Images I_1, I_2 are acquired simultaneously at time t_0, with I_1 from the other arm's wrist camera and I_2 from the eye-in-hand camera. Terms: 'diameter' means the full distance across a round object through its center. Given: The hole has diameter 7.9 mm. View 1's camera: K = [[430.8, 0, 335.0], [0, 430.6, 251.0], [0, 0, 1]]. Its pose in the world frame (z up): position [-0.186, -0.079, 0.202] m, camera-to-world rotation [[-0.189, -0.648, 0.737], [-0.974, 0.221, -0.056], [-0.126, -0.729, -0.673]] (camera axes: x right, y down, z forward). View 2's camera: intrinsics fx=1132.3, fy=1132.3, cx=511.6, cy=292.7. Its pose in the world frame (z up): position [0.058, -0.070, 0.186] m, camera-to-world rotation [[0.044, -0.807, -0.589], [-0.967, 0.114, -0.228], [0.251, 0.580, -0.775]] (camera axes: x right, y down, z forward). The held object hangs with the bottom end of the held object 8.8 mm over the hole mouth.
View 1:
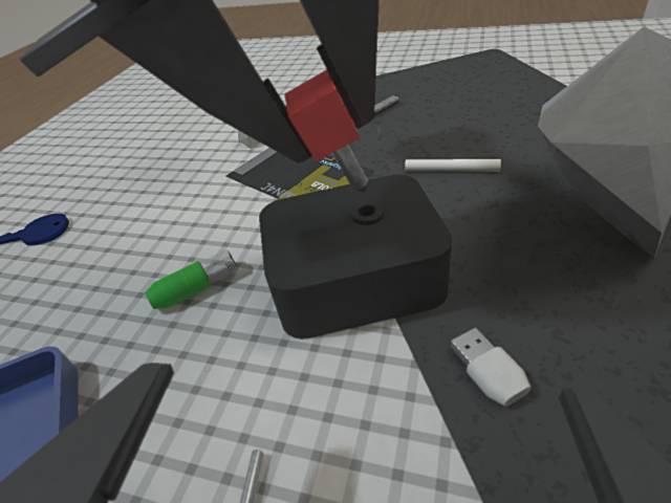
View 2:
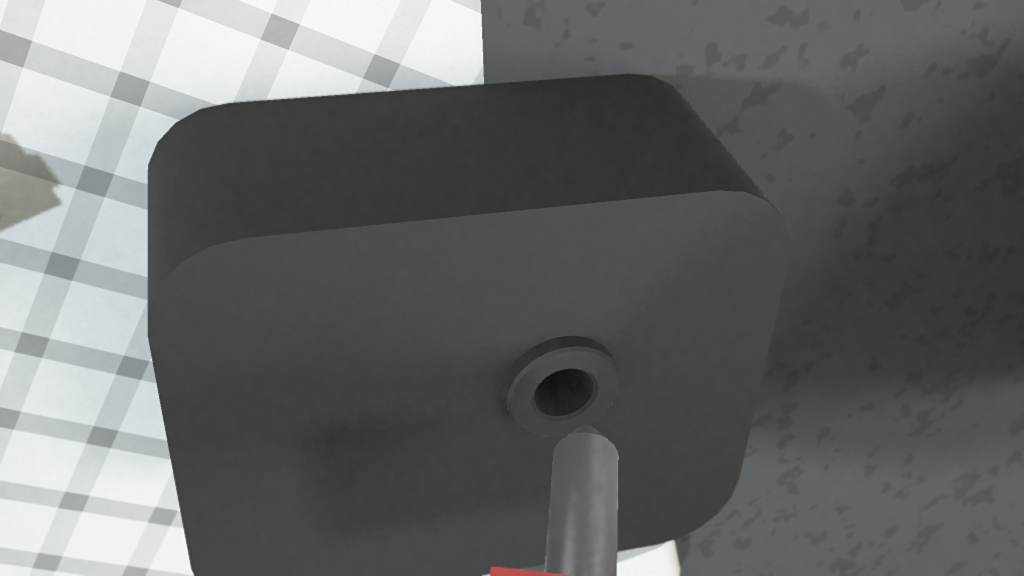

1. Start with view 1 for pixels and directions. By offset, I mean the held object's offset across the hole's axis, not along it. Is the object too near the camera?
No

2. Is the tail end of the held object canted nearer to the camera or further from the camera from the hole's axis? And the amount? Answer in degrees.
5 degrees nearer

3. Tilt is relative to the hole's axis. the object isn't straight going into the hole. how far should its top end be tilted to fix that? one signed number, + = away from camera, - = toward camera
+5°

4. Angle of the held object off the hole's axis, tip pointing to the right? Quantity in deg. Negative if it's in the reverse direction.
19
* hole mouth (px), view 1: (366, 210)
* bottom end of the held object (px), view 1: (363, 191)
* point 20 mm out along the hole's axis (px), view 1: (363, 171)
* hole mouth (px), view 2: (565, 395)
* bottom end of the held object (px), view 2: (586, 429)
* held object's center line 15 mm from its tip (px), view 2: (582, 525)
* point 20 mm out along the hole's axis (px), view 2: (616, 510)
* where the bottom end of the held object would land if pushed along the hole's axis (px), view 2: (565, 381)
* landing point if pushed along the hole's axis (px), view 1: (365, 207)
